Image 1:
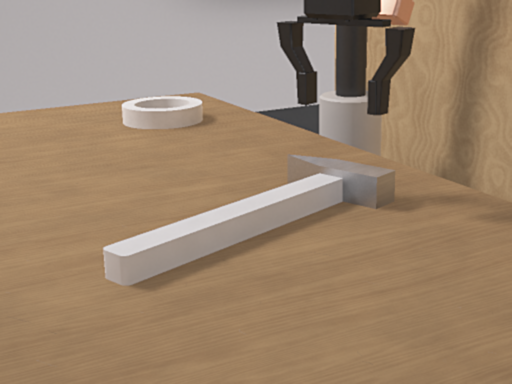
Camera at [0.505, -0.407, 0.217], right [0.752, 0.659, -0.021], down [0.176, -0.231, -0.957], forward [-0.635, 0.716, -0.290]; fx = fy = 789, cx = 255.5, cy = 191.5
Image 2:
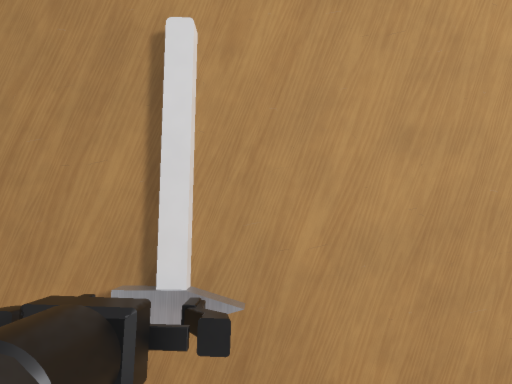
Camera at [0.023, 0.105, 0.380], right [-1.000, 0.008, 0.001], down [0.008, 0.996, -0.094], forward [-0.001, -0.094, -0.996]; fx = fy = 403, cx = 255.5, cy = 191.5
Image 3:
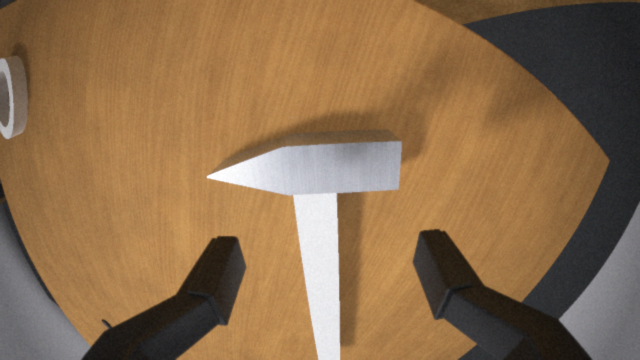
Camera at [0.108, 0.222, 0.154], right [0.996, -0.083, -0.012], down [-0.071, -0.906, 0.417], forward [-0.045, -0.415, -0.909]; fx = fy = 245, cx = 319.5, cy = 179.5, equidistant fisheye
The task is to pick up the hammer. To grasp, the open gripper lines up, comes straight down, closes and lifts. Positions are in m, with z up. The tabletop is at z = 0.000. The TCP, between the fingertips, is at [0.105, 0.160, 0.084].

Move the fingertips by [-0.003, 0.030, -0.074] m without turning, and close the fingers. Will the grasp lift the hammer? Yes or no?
No

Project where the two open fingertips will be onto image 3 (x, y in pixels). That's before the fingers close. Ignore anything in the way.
[262, 131] and [373, 127]

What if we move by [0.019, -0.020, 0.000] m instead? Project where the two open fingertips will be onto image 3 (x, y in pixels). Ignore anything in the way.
[297, 285] and [447, 274]

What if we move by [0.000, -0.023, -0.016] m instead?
[263, 266] and [399, 261]
